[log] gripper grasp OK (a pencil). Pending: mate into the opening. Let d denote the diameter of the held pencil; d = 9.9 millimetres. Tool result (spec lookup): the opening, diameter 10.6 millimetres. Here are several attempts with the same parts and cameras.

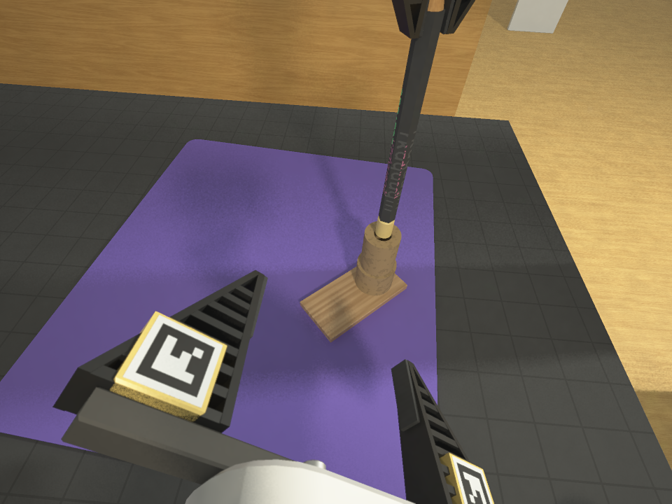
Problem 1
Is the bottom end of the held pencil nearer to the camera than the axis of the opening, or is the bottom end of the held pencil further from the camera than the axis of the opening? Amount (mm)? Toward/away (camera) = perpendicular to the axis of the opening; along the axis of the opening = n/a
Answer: 0.0 mm

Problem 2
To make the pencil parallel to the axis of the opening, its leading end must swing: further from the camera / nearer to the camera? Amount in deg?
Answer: 0°

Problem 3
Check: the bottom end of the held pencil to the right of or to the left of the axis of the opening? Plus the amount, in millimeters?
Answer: 0.0 mm

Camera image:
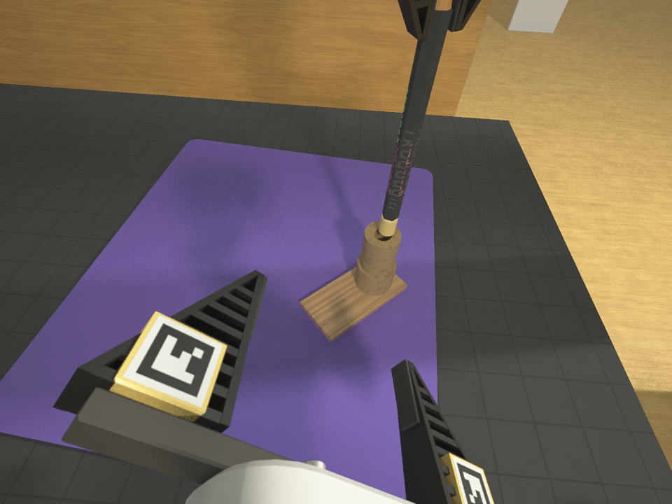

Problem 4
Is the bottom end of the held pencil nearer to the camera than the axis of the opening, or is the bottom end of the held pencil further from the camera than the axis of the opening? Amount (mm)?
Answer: 2.0 mm further

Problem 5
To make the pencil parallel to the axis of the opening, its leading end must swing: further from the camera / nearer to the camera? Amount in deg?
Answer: 0°

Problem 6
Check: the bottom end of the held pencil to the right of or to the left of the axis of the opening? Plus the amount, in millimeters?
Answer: 1.6 mm right

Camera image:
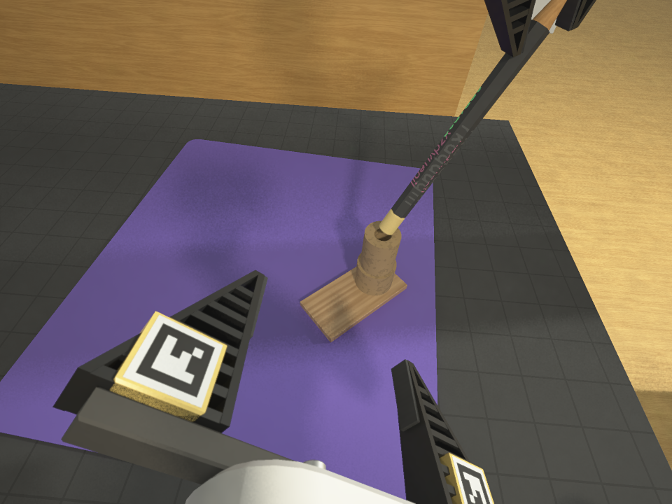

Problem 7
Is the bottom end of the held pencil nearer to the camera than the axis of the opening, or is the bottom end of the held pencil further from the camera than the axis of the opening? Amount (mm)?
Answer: 1.2 mm nearer

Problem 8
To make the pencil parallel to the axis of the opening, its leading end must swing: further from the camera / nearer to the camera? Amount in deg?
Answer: 18° further

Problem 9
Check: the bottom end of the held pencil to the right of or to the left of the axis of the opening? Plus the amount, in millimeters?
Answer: 0.8 mm right

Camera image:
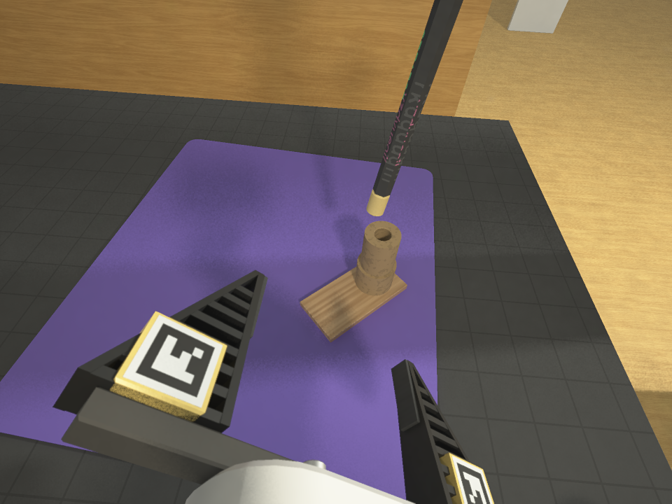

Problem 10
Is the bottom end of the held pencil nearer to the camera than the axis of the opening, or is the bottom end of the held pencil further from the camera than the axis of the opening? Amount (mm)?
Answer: 5.0 mm nearer

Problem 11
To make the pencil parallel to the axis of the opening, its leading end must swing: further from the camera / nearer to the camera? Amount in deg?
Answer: 7° further

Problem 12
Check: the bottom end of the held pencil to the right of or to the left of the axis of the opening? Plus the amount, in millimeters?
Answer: 7.4 mm left

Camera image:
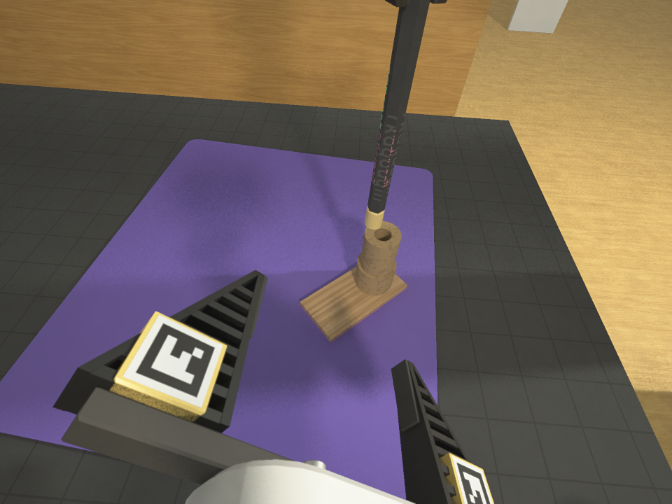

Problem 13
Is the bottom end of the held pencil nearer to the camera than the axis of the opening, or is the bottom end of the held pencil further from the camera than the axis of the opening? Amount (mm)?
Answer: 4.4 mm nearer

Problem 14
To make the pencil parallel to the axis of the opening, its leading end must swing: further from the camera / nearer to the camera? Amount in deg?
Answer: 1° nearer

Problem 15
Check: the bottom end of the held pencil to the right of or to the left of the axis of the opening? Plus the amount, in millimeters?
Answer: 7.1 mm left

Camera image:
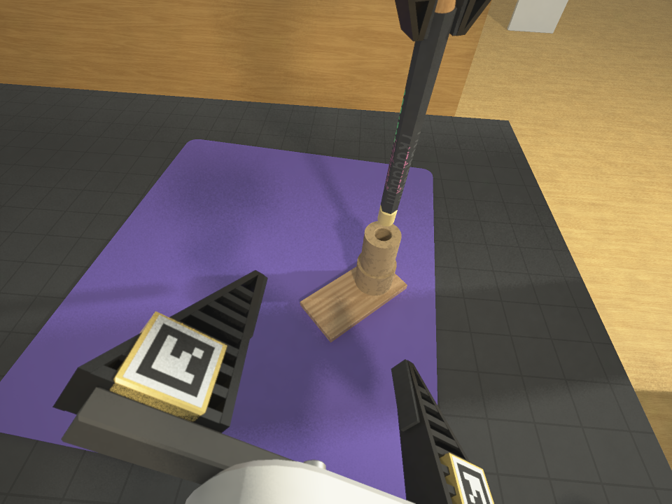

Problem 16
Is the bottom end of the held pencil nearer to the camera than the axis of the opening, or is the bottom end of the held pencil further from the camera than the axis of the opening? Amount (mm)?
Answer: 1.5 mm further

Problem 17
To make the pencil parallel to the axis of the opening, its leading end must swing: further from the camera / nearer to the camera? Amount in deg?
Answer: 13° nearer

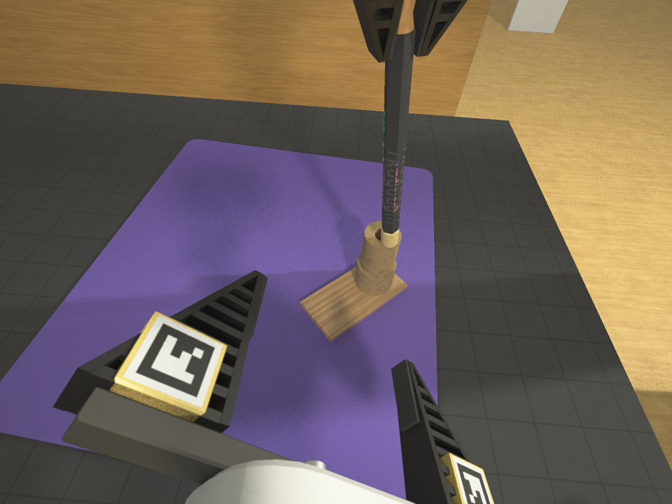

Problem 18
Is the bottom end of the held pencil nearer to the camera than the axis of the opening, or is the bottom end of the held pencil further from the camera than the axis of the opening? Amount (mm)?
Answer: 5.9 mm nearer

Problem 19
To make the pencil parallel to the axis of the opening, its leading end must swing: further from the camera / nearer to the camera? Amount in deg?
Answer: 7° nearer

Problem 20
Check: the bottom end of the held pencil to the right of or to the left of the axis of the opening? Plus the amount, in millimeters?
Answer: 4.7 mm right

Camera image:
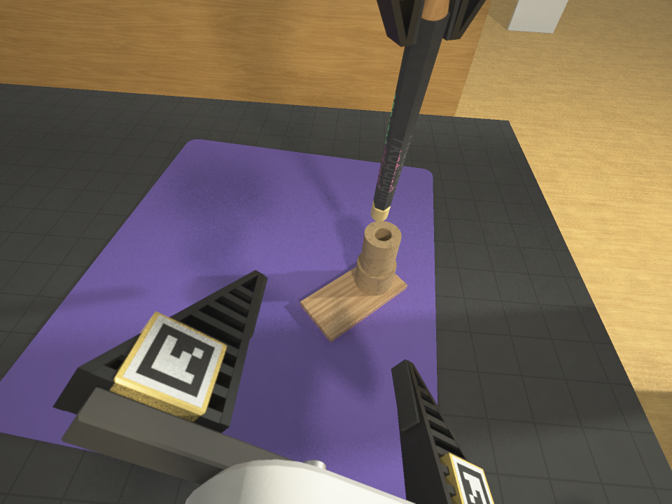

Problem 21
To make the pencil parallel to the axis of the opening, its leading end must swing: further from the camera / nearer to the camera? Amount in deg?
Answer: 19° nearer

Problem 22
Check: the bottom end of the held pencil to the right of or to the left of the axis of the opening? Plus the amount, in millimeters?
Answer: 4.6 mm left
